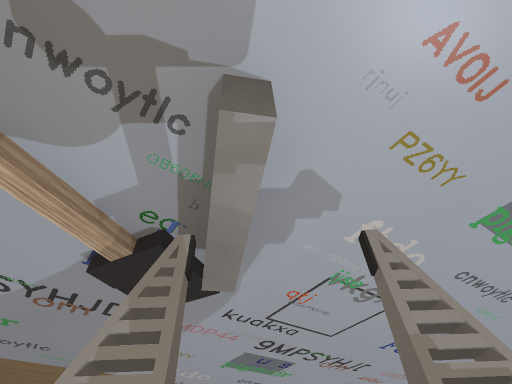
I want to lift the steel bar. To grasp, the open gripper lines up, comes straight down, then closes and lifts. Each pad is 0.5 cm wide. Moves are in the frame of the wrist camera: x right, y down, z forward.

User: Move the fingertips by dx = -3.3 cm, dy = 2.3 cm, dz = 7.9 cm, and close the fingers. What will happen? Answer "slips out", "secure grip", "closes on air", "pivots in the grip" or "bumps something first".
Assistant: pivots in the grip
